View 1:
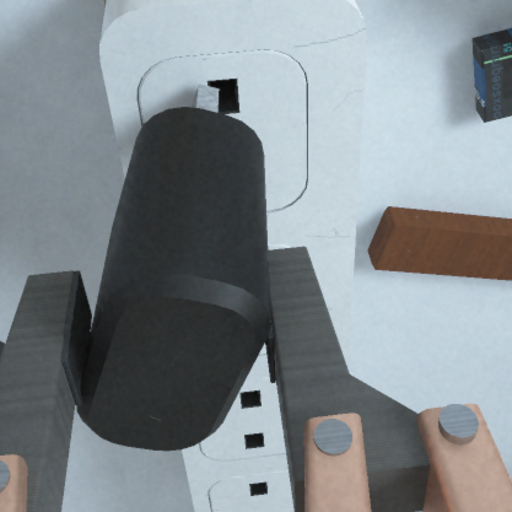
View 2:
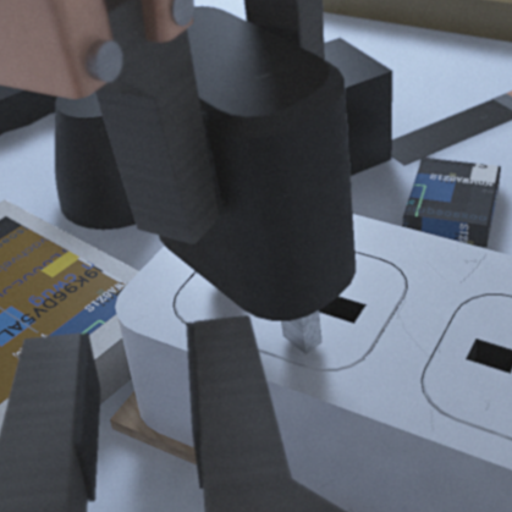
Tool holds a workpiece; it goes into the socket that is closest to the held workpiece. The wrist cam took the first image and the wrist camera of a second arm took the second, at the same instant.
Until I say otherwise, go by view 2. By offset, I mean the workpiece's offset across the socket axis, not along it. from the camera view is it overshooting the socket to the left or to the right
to the left

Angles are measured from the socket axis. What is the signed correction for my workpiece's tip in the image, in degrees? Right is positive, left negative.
-2°

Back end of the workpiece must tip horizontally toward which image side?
Right

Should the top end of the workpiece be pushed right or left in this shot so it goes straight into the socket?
Right.

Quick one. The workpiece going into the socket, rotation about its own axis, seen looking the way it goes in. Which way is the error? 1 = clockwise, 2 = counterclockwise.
1

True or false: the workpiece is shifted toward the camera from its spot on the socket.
True

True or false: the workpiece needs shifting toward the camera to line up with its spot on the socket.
False

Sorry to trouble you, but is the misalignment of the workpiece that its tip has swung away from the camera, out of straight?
Yes

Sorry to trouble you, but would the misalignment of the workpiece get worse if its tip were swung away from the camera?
Yes

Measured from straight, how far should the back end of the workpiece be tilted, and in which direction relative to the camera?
4°, away from the camera

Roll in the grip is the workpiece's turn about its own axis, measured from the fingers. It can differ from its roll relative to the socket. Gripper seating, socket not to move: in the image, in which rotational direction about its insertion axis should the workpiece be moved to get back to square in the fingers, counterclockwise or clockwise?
Counterclockwise

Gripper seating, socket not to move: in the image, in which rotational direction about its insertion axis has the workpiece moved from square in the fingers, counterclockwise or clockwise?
Clockwise

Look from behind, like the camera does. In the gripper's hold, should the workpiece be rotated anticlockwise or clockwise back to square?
It should be rotated anticlockwise by 21 degrees.
